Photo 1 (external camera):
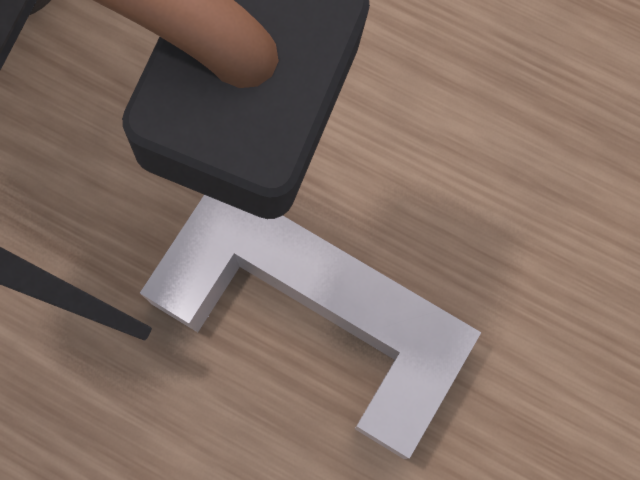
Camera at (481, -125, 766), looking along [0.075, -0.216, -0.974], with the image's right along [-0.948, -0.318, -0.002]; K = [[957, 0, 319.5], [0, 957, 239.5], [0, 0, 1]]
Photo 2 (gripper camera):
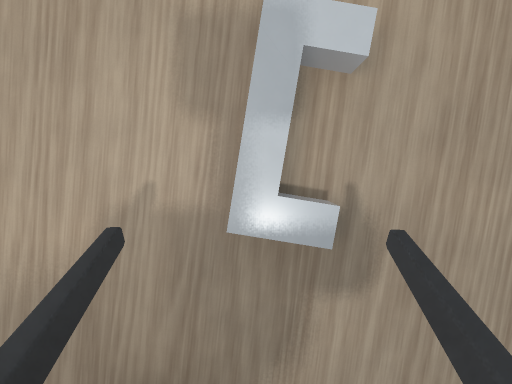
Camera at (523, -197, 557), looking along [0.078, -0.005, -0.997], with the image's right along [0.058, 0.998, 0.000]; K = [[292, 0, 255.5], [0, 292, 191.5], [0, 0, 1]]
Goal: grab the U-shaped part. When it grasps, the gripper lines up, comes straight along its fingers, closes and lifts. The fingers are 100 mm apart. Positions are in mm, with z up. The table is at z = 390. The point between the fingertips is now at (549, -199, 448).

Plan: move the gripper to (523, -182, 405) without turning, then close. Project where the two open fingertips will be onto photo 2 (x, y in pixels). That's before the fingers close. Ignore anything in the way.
(187, 166) and (380, 167)

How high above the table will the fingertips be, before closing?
15 mm

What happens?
It's held firmly, and lifts cleanly.
